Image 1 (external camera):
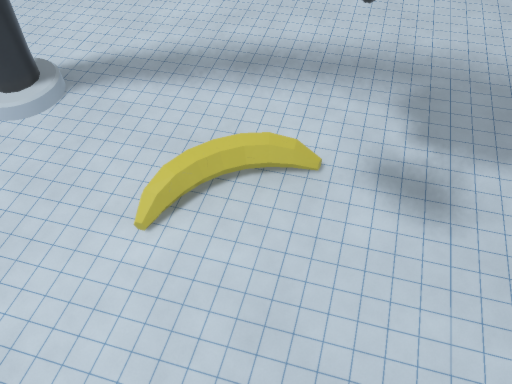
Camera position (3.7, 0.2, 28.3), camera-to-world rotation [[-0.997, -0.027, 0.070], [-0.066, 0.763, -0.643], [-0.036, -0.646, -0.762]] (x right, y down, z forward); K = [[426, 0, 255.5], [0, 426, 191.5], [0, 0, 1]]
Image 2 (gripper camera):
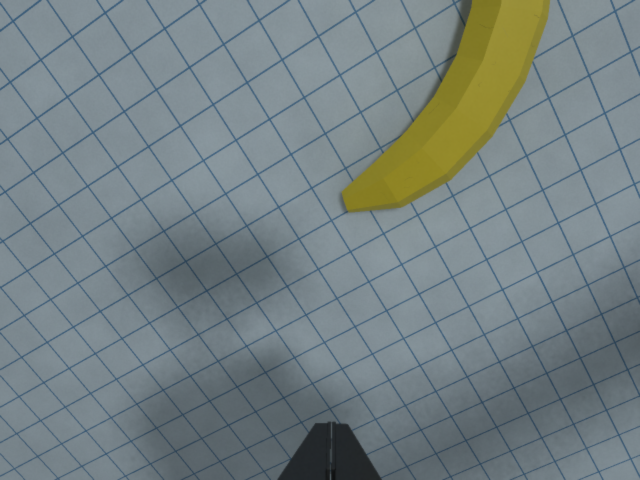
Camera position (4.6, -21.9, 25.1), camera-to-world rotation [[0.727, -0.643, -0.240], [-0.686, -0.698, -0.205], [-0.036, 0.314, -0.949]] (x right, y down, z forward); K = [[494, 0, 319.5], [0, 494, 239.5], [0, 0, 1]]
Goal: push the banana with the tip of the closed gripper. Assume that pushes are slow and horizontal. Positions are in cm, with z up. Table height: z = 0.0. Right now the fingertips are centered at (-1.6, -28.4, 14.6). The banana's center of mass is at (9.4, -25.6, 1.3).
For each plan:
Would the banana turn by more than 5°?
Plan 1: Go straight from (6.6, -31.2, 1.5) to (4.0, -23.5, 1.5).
Yes.
